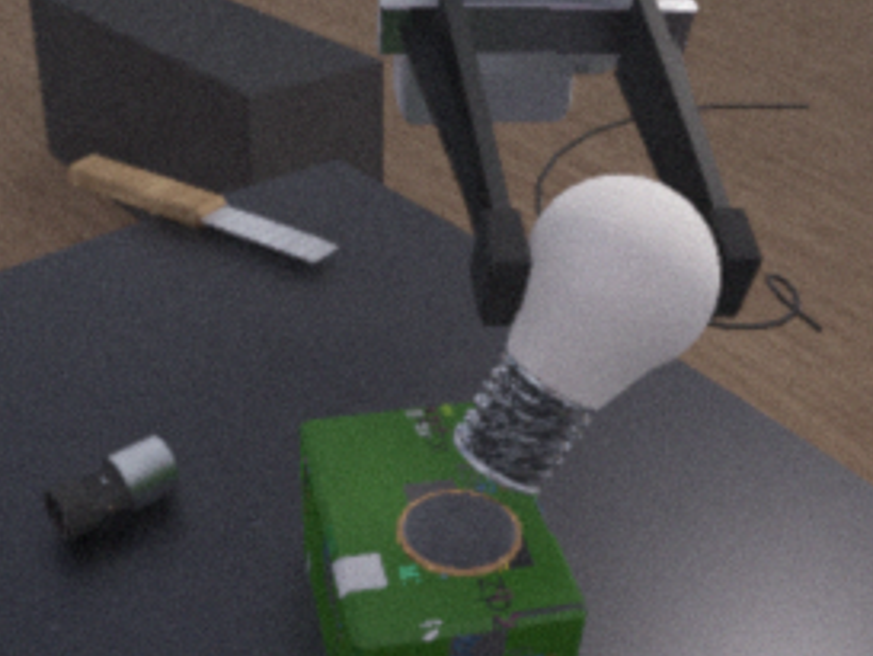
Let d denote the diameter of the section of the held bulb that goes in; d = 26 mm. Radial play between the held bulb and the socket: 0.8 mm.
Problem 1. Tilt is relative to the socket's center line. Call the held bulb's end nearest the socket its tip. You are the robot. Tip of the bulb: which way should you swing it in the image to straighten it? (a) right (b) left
a

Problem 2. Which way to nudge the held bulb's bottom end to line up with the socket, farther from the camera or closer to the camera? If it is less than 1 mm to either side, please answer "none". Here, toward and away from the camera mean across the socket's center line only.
Closer

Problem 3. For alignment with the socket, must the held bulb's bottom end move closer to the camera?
Yes

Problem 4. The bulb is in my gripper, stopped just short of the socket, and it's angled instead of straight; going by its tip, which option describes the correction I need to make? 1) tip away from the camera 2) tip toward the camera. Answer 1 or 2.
1
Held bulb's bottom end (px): [494, 465]
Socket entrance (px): [459, 529]
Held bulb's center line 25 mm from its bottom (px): [551, 379]
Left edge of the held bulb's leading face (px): [453, 439]
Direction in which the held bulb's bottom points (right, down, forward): [-0.49, 0.78, 0.39]
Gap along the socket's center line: 13.3 mm
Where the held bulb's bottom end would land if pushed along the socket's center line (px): [490, 507]
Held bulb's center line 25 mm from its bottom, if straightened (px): [502, 378]
